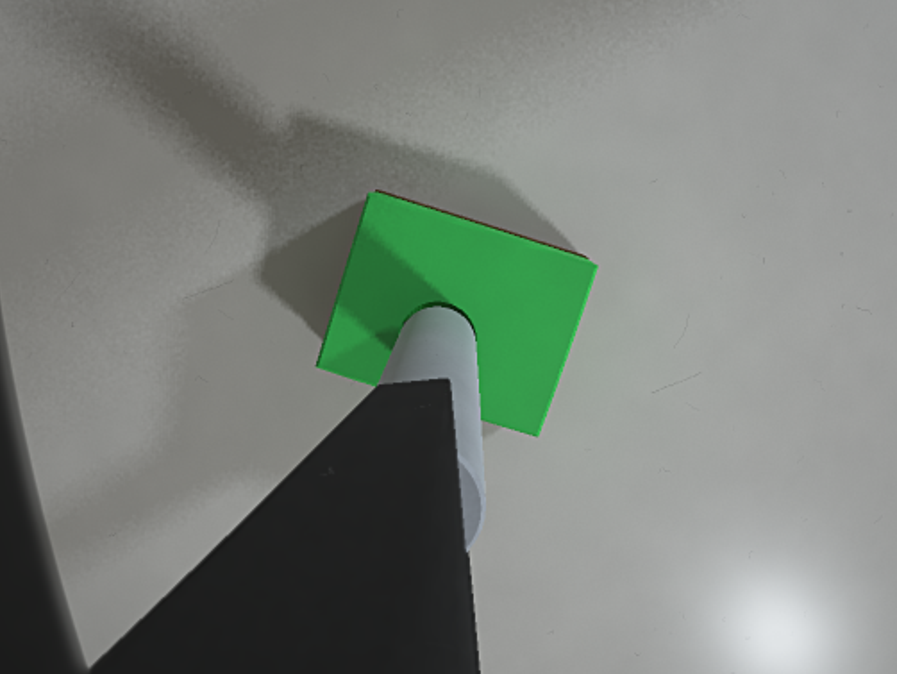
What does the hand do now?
It's lined up and straight, so slide it straight in.
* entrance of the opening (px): (437, 340)
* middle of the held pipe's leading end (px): (437, 345)
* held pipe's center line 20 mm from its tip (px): (434, 359)
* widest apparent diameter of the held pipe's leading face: 78 px
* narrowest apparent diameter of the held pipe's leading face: 75 px
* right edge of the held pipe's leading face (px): (475, 345)
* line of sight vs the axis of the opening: 12°
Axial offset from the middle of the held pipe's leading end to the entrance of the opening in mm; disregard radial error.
Can't tell exactly from nearly end-on: roughly 0 to 11 mm. A side view would settle it.
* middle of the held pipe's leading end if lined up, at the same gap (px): (436, 344)
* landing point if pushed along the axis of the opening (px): (437, 341)
